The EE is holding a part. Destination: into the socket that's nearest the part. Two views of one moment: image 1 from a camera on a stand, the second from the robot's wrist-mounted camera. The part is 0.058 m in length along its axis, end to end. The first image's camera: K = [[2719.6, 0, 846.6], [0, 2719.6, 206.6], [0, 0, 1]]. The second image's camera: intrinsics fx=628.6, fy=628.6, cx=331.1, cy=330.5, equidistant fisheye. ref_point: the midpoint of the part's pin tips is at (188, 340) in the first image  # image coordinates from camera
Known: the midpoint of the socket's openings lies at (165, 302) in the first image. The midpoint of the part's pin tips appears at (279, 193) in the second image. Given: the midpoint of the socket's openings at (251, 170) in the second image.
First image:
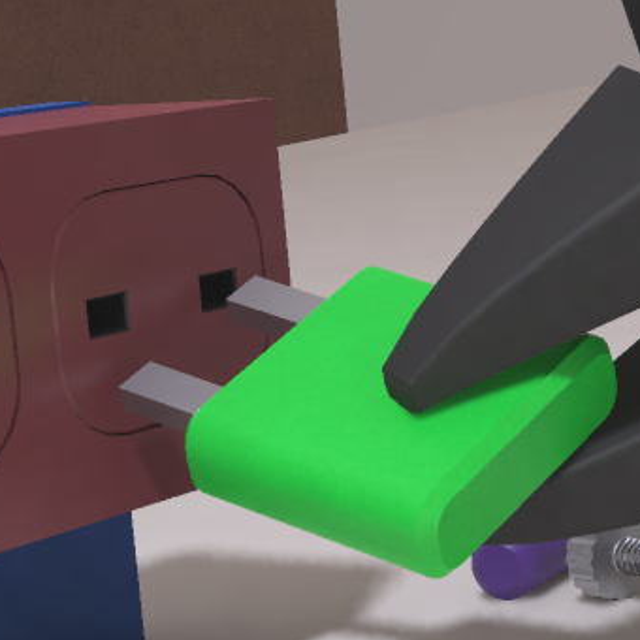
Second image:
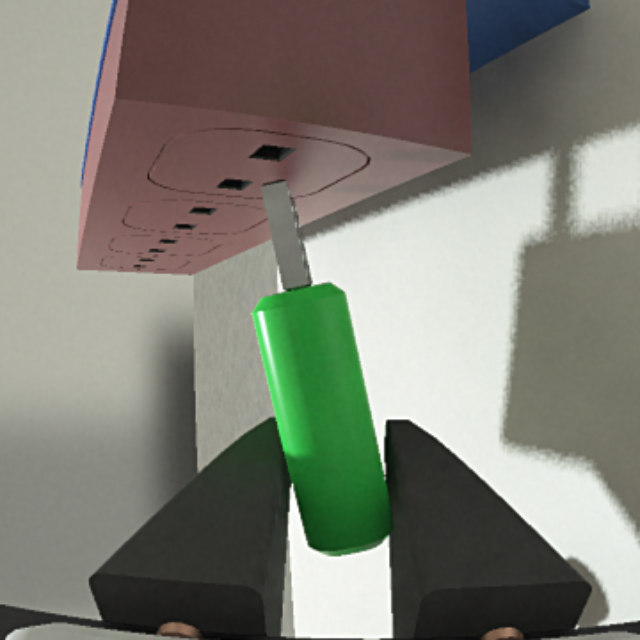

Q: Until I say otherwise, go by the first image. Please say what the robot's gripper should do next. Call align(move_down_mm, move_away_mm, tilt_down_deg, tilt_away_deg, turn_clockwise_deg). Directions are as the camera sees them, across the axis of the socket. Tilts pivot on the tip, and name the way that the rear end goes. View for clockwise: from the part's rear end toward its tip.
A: align(-5.3, -1.0, -14, -3, 24)
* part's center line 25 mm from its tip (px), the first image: (329, 388)
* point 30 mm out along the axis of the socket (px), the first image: (333, 303)
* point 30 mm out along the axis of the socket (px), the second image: (245, 344)
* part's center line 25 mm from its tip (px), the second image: (310, 332)
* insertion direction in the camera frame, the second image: [0.02, -1.00, 0.02]
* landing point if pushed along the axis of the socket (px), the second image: (280, 173)
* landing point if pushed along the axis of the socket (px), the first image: (169, 340)
